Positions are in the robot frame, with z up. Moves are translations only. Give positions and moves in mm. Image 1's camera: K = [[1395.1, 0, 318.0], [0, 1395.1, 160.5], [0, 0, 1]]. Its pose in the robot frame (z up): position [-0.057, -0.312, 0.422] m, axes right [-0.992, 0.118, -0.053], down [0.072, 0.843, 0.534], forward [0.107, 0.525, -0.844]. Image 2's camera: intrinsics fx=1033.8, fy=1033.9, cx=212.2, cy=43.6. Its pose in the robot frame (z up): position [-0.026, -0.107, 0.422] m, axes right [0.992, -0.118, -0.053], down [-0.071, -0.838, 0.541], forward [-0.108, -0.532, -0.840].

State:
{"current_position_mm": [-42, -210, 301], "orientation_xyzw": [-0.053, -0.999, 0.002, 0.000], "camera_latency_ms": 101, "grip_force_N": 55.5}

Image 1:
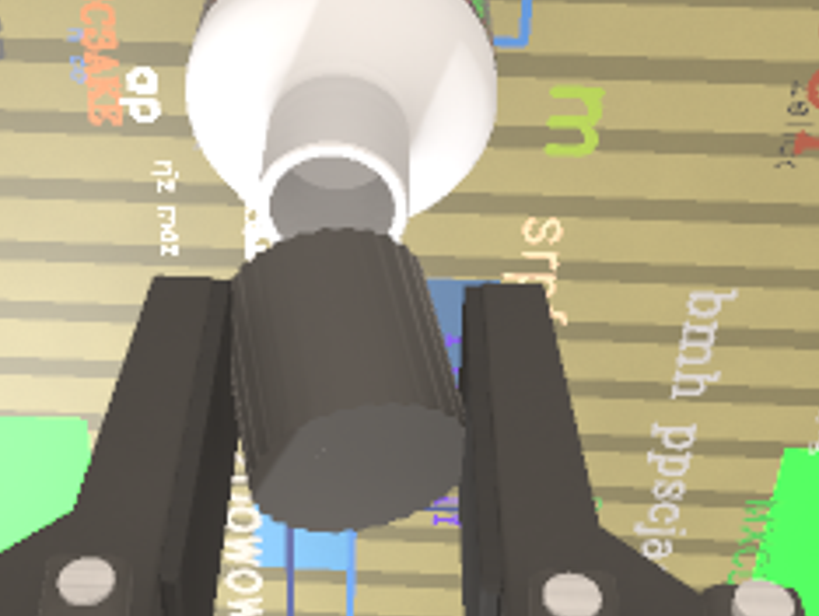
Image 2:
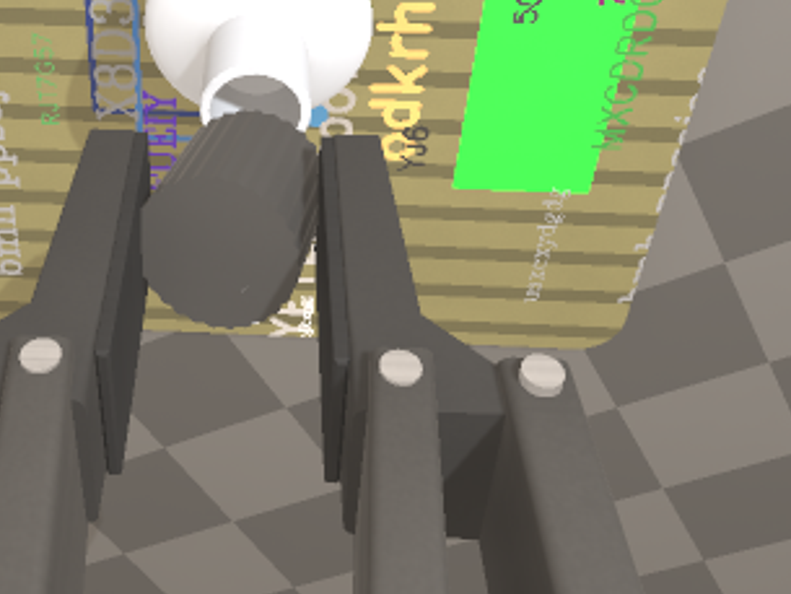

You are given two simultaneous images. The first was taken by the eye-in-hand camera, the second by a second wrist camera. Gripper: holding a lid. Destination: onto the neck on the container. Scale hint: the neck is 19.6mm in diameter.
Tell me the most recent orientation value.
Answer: [-0.053, -0.999, 0.002, 0.000]

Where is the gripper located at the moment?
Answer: [-42, -210, 301]

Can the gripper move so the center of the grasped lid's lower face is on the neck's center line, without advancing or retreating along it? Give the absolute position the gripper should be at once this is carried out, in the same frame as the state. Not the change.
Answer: [-42, -210, 301]
